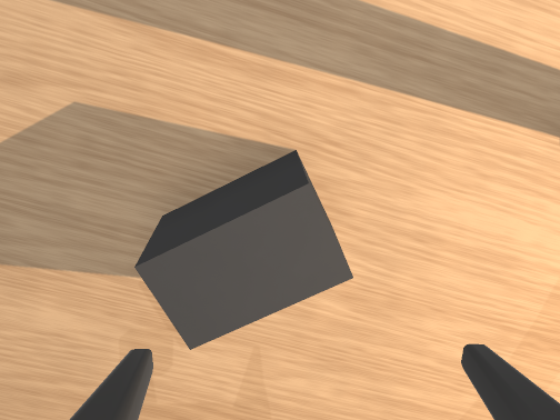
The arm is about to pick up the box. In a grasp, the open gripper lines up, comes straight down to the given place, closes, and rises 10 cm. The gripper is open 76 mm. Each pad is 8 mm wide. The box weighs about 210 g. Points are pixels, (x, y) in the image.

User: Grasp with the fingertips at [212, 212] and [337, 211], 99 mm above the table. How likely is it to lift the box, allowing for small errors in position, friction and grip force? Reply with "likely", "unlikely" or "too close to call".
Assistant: unlikely
